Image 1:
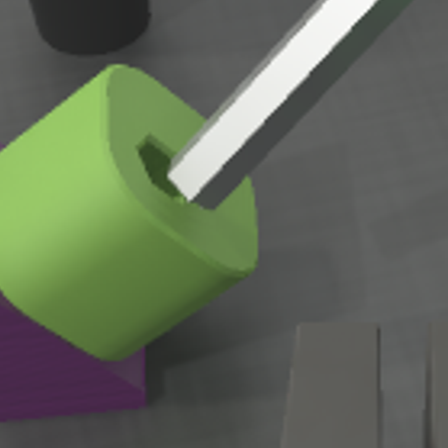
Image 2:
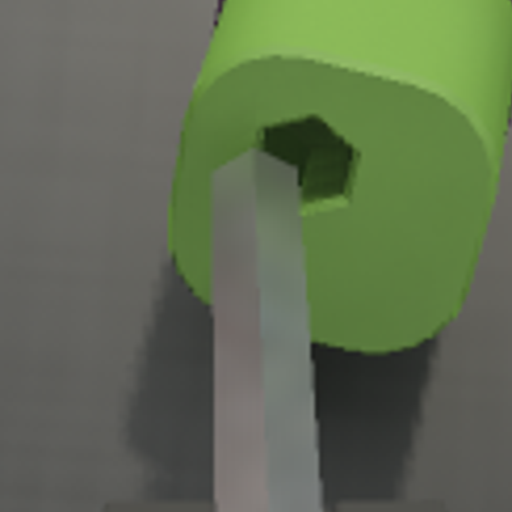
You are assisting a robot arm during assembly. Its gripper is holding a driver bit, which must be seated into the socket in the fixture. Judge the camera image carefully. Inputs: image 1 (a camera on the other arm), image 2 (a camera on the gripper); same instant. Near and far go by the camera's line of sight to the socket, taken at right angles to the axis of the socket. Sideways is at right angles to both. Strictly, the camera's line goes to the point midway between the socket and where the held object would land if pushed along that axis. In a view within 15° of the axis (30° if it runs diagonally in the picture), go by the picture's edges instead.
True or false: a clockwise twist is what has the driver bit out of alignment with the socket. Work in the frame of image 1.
False

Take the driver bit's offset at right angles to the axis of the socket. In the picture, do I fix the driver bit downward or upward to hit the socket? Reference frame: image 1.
Fix it upward in the picture.

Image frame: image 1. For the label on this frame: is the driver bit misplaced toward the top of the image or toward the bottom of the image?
Bottom

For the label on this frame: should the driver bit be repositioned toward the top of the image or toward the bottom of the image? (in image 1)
Top

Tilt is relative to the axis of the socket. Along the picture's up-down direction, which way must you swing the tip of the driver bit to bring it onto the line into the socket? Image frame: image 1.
Upward
